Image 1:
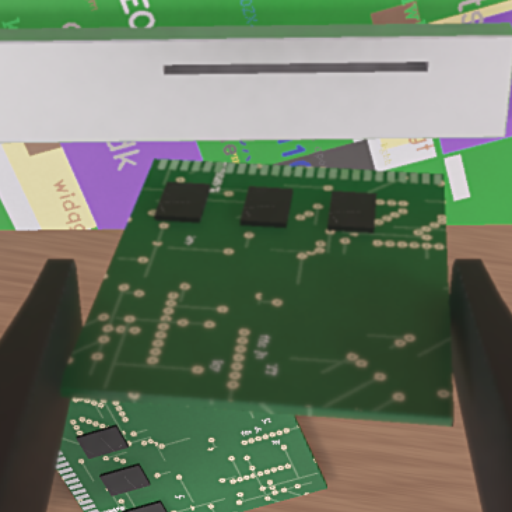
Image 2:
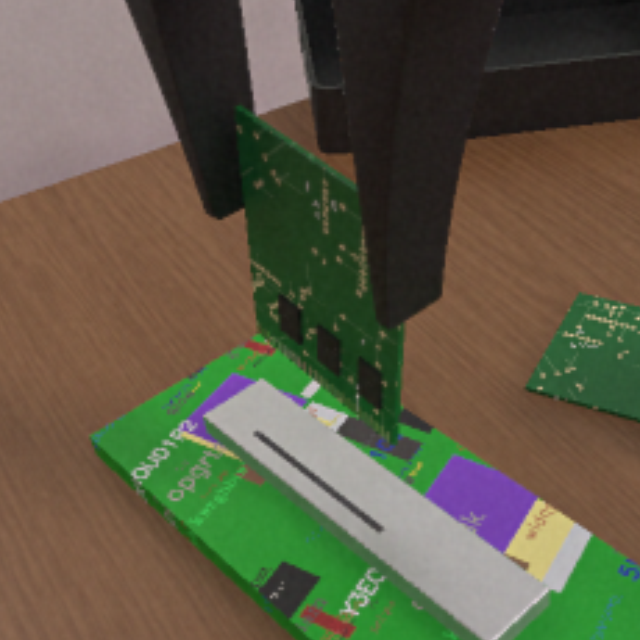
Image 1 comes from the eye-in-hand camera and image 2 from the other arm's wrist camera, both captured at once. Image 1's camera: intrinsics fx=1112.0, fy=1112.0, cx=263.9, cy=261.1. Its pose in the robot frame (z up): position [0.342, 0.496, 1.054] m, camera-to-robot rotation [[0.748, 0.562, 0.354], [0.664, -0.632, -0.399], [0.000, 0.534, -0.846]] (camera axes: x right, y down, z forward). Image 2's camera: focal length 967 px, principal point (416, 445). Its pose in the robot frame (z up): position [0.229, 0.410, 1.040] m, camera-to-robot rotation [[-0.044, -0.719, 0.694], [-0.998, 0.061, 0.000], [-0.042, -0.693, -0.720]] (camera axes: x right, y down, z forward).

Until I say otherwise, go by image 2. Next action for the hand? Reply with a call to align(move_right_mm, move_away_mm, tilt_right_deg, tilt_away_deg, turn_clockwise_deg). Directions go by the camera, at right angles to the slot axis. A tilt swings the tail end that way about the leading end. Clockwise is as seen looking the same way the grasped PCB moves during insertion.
align(-6.1, -3.7, -5, 5, -1)
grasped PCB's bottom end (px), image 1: (297, 169)
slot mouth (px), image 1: (295, 68)
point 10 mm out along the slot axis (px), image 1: (297, 88)
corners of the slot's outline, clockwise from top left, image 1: (163, 64), (428, 61), (427, 71), (164, 74)
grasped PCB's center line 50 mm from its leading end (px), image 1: (264, 341)
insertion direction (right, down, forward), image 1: [0.00, -0.53, 0.85]
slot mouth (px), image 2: (315, 479)
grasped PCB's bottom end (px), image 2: (324, 385)
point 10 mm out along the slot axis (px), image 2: (310, 453)
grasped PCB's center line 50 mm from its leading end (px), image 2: (319, 219)
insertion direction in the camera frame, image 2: [0.04, 0.69, 0.72]
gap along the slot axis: 29 mm
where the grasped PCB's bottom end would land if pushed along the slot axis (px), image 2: (336, 465)
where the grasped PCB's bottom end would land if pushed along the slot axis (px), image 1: (293, 101)
